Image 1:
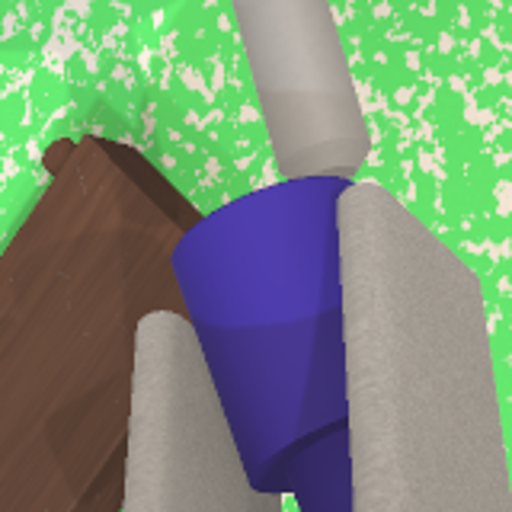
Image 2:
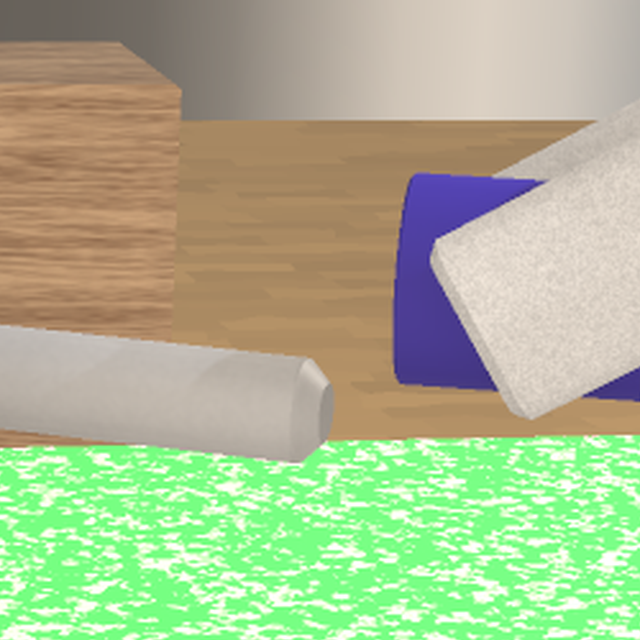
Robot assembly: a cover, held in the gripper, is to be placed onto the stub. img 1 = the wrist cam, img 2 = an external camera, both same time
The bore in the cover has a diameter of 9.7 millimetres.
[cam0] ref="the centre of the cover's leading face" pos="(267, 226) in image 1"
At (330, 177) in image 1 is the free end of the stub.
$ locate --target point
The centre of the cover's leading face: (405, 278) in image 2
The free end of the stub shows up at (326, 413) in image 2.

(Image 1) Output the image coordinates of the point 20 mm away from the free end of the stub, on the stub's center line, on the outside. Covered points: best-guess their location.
(391, 387)

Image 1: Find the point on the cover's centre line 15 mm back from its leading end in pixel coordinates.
(330, 388)

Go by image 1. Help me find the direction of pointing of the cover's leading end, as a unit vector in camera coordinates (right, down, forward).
[-0.34, -0.80, 0.50]

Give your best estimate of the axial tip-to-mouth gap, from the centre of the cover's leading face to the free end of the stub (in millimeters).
6 mm

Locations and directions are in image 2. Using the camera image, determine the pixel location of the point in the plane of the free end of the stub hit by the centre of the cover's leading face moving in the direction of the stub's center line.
(331, 271)

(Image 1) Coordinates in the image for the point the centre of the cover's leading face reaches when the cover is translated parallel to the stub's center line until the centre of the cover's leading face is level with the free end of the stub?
(249, 159)

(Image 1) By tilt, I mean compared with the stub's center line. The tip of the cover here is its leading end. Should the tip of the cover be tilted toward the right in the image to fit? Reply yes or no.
yes

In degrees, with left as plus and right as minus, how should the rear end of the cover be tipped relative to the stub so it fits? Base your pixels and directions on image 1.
+5.8°

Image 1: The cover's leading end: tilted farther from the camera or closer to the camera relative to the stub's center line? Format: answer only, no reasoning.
Farther

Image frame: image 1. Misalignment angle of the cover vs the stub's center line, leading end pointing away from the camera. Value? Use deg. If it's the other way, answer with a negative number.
3.6

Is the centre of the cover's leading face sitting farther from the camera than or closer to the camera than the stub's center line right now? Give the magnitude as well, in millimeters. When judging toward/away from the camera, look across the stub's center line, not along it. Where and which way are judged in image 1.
Closer, 11 mm

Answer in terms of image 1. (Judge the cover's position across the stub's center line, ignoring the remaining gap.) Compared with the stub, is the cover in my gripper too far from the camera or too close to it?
It's too close to the camera.
